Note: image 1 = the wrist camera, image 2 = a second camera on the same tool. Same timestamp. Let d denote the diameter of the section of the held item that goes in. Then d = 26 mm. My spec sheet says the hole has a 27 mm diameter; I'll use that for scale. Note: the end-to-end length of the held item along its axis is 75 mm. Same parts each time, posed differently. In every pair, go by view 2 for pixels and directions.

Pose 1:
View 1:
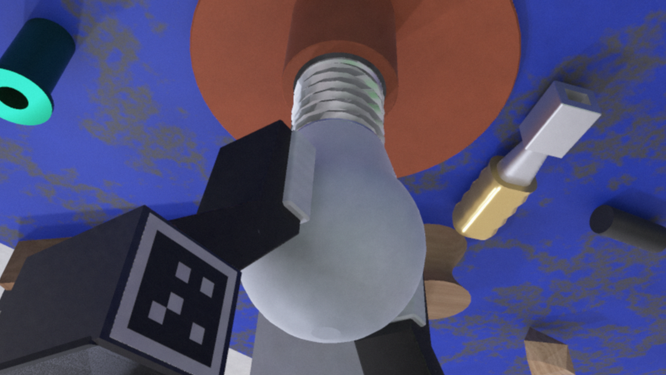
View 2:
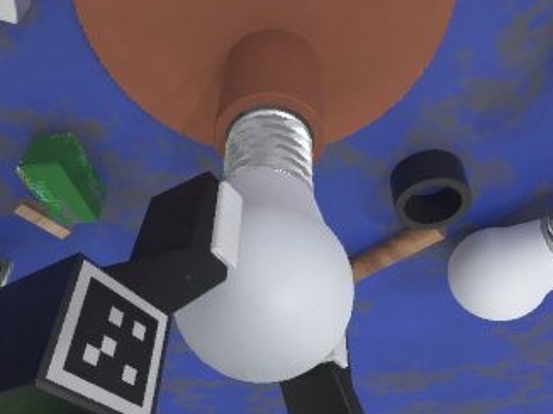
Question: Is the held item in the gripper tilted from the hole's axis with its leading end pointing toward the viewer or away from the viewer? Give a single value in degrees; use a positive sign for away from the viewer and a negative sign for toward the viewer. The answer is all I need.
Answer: 0

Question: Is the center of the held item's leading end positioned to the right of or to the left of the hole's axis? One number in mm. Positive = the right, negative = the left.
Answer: 0

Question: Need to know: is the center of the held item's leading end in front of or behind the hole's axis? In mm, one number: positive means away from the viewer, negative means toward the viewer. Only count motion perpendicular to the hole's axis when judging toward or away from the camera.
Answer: 0
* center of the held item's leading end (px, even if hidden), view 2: (269, 142)
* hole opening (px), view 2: (269, 141)

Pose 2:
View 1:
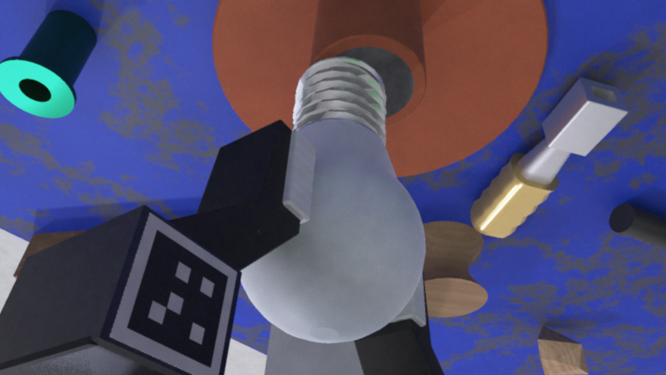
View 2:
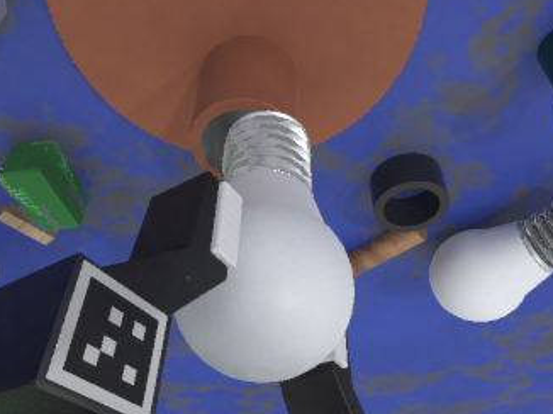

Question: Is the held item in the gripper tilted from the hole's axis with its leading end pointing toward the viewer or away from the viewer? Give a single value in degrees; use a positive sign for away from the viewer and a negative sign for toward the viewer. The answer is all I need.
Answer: 0

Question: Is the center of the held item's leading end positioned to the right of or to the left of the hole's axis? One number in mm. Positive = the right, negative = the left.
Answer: +7

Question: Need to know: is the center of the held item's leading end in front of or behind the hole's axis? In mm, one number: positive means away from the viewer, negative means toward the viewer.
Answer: -2
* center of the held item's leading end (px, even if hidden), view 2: (267, 143)
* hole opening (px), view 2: (244, 146)

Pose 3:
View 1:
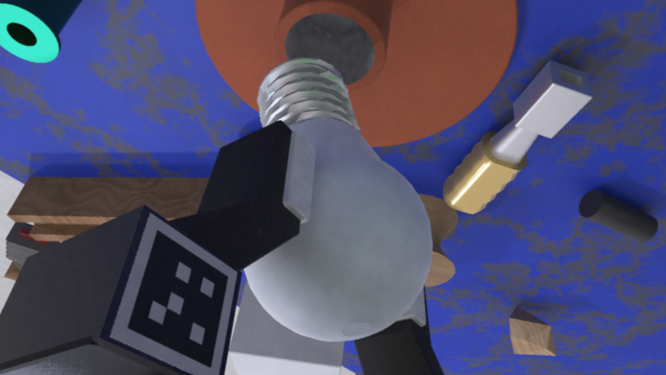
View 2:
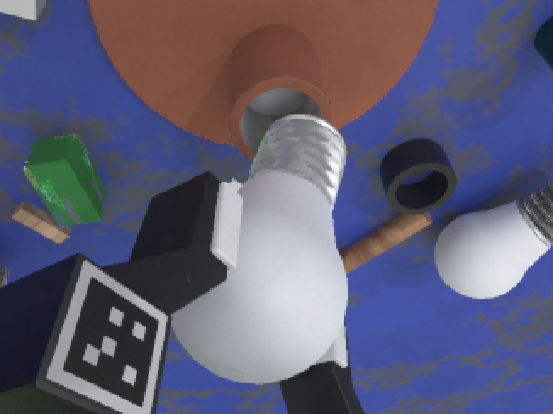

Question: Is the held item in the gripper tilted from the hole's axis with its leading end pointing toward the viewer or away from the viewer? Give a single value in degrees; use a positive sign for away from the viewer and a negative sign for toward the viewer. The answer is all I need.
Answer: 0

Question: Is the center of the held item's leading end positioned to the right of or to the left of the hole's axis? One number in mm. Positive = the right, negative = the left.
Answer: +6

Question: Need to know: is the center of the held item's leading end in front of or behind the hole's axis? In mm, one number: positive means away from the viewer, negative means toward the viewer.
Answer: -2
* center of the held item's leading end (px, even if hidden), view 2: (305, 147)
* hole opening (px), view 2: (281, 125)
